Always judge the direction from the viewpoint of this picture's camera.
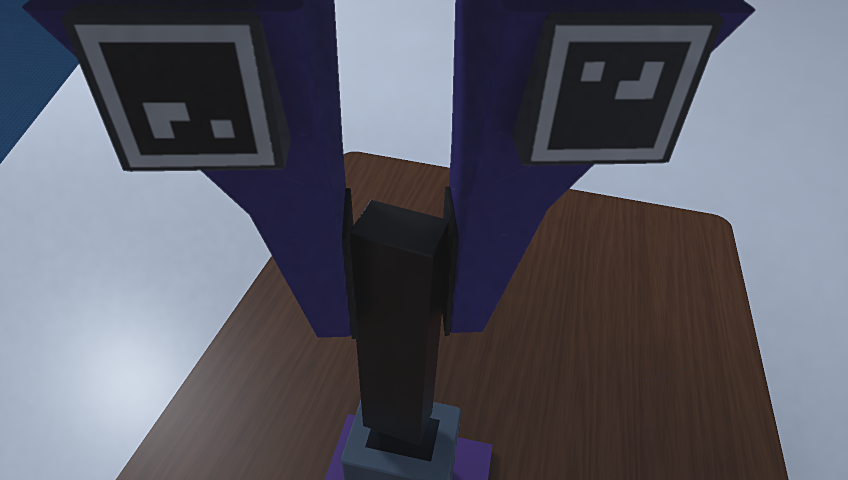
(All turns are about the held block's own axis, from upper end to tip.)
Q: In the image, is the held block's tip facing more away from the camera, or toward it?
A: Away
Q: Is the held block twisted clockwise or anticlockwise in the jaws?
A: Clockwise
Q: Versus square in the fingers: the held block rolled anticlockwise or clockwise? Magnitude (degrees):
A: Clockwise, 22.8°
